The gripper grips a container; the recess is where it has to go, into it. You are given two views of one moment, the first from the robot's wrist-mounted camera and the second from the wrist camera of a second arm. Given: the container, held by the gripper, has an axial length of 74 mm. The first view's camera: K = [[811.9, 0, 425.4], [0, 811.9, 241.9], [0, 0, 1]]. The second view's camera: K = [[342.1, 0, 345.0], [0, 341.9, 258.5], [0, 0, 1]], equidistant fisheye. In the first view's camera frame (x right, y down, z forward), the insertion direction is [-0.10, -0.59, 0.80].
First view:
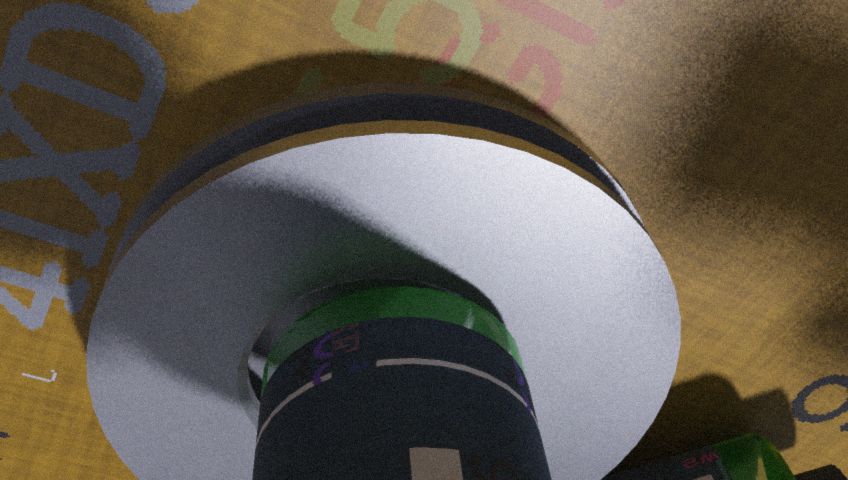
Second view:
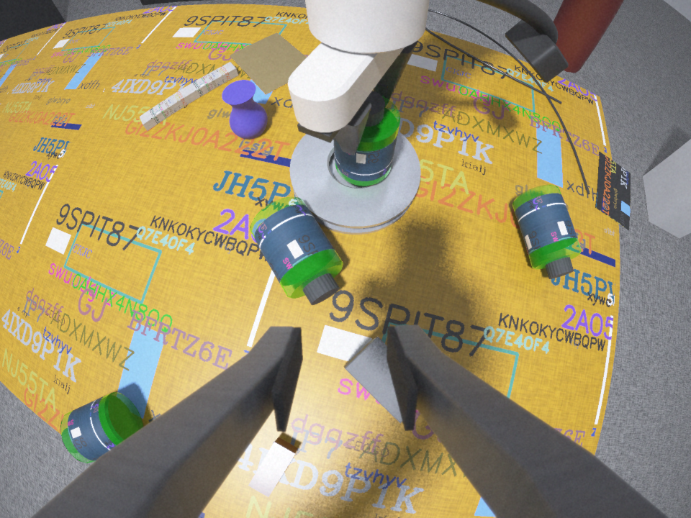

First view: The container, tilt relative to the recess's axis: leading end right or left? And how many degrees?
right, 1°
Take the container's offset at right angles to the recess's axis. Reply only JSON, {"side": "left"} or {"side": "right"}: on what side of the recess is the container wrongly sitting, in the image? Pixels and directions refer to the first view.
{"side": "right"}
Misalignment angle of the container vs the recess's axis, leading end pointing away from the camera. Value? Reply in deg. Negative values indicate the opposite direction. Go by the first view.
-1
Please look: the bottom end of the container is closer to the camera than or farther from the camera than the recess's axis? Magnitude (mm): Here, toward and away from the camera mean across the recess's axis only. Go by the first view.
closer, 4.0 mm
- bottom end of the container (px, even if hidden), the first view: (393, 376)
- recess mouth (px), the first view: (376, 383)
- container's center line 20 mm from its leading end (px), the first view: (400, 467)
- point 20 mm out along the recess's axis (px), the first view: (382, 470)
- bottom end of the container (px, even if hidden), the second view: (363, 162)
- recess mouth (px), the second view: (357, 162)
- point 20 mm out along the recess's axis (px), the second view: (358, 148)
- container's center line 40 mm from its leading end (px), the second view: (365, 133)
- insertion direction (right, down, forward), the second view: [-0.02, 0.29, 0.96]
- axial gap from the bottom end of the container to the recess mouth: 2.6 mm
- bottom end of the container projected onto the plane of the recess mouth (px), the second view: (363, 164)
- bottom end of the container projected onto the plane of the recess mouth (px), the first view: (392, 366)
